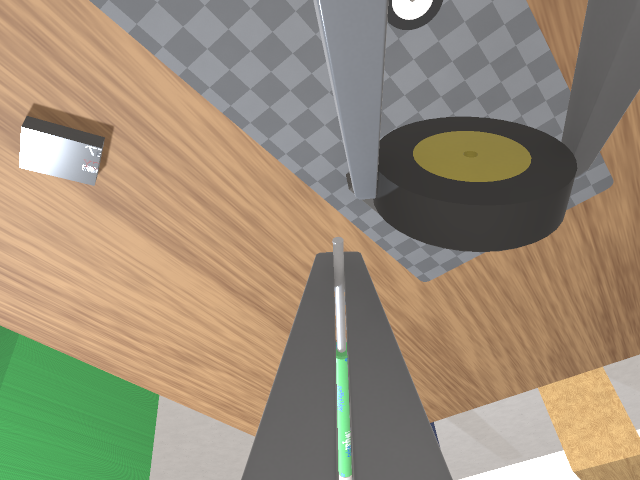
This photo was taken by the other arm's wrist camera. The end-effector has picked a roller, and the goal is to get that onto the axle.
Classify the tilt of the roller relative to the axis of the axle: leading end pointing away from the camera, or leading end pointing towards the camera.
Towards
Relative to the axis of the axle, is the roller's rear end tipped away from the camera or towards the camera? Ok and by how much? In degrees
Away, 3 degrees
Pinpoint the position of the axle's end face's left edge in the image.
(332, 239)
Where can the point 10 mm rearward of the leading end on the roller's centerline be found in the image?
(469, 164)
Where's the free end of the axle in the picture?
(338, 240)
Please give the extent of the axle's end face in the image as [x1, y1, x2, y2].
[332, 236, 343, 243]
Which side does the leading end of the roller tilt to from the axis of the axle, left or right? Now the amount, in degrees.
Right, 1 degree
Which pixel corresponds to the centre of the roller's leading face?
(465, 198)
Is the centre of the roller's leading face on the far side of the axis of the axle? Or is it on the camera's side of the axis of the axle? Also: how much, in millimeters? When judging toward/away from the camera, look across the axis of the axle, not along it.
Far side, 6.6 mm
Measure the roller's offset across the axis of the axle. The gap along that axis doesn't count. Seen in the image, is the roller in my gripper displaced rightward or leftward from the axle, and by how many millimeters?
Rightward, 33.4 mm
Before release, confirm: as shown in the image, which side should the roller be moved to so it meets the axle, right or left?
Left
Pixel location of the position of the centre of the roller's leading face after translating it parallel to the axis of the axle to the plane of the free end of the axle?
(459, 232)
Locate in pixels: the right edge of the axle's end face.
(343, 240)
